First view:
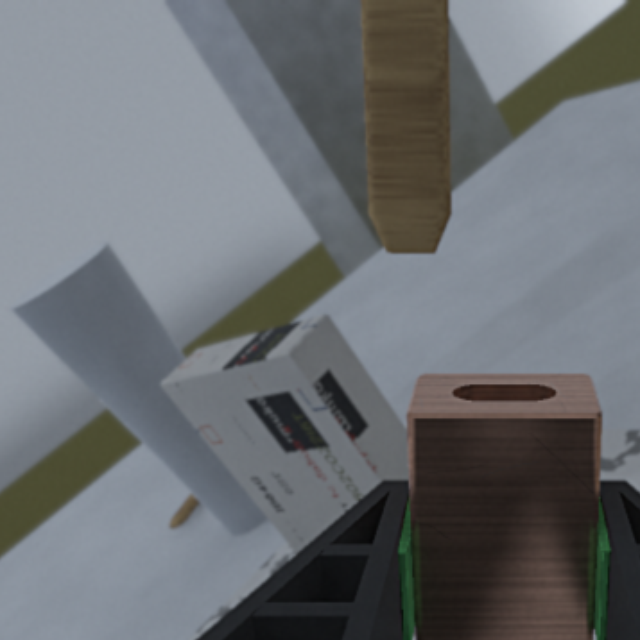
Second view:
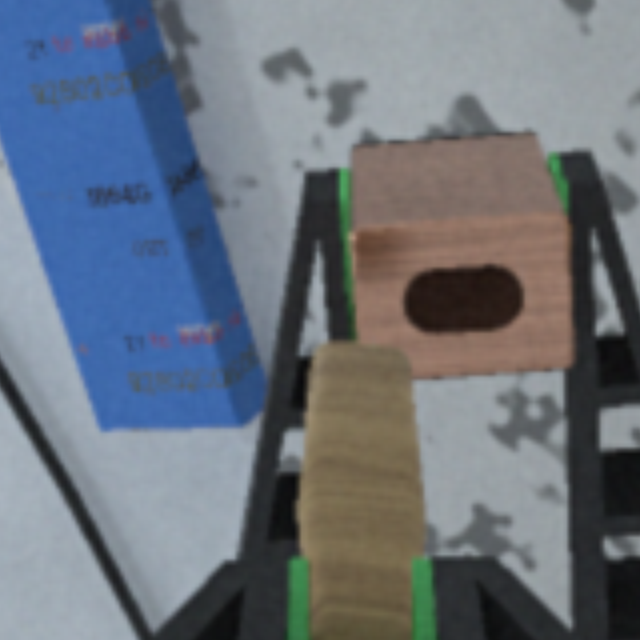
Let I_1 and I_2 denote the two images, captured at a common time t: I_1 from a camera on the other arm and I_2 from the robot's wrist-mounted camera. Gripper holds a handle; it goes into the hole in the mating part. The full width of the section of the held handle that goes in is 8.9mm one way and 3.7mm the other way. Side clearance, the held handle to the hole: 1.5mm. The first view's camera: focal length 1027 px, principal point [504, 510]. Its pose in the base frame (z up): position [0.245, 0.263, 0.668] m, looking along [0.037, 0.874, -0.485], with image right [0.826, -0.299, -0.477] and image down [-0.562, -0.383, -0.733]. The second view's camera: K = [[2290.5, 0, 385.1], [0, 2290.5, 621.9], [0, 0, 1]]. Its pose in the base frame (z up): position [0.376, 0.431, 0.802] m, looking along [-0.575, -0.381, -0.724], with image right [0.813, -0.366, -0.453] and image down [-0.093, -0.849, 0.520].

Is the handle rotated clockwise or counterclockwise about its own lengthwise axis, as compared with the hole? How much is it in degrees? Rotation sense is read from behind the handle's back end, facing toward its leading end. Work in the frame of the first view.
10.4° clockwise
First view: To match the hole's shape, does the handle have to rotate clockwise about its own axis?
no
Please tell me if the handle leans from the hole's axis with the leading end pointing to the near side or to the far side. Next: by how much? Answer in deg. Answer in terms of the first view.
5.2° to the near side
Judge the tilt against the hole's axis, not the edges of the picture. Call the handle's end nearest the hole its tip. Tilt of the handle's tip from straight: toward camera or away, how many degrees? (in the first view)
Toward, 5.2°
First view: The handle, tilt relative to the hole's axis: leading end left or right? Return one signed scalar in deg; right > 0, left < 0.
-0.4
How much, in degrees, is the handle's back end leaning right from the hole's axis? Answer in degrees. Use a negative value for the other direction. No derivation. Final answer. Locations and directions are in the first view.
0.4
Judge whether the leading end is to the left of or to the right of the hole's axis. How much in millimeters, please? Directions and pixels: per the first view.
10.0 mm left
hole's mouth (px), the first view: [504, 392]
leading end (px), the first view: [411, 252]
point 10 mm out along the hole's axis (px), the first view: [504, 304]
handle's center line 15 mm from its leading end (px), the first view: [407, 102]
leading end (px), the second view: [361, 355]
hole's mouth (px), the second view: [463, 300]
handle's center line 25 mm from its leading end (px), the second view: [361, 420]
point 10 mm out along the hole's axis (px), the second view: [468, 329]
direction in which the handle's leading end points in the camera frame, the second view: [-0.01, -0.32, 0.95]
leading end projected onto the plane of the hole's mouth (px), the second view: [360, 307]
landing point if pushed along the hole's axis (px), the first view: [416, 392]
